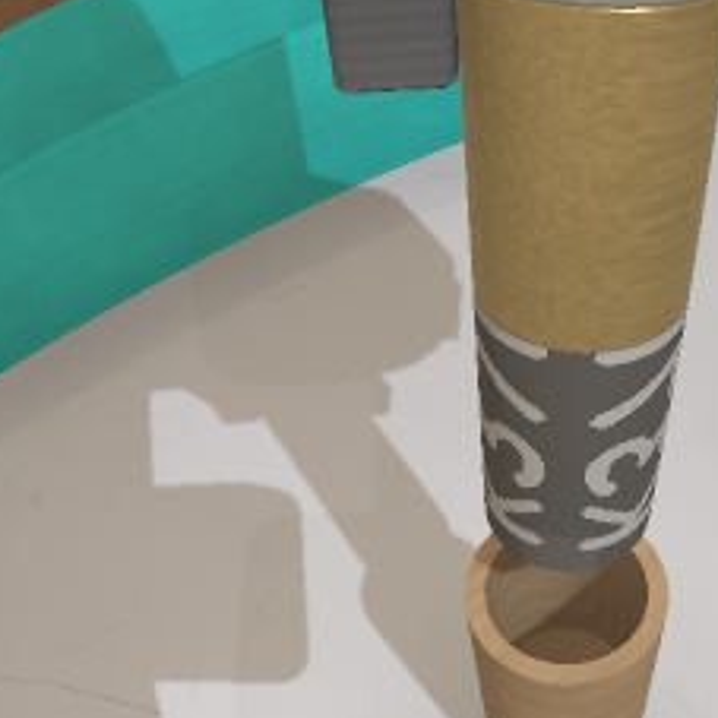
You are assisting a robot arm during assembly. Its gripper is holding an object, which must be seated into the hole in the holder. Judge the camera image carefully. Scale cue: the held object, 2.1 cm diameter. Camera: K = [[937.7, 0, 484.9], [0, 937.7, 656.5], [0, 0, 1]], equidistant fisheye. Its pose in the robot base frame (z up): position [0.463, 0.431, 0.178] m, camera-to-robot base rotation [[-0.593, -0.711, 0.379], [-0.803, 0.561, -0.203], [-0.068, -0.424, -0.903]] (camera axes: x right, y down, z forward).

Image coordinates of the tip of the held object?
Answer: x=567, y=504

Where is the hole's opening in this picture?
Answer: x=566, y=589

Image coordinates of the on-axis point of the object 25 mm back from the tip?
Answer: x=576, y=364

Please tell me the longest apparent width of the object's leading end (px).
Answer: 164

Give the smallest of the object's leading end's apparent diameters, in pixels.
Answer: 131

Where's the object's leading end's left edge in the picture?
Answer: x=485, y=501

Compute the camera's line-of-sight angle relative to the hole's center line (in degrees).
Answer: 29

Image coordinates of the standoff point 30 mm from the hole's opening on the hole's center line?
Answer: x=568, y=456

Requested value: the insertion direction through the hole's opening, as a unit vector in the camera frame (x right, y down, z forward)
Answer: [0.07, 0.42, 0.90]

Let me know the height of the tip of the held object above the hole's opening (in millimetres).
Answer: 13.5

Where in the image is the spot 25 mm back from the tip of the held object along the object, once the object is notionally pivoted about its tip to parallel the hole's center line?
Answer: x=568, y=370

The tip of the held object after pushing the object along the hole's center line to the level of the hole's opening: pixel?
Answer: x=566, y=559

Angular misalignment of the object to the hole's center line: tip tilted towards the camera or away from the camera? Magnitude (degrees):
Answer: 2° towards

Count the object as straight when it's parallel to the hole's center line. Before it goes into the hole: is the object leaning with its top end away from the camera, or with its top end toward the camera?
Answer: away

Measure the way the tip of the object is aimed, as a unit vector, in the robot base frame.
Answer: [-0.01, 0.05, -1.00]

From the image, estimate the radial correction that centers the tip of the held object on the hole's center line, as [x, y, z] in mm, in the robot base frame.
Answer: [-3.8, 3.1, 0.0]

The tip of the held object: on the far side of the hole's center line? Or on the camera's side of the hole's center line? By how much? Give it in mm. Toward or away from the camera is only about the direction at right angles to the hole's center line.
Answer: 4.9 mm to the far side

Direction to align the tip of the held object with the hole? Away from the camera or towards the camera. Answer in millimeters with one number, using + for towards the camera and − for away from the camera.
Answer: 4.9

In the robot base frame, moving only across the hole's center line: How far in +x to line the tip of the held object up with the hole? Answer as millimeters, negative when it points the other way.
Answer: -3.8

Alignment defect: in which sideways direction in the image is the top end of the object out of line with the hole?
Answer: Right

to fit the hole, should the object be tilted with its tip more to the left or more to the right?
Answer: right
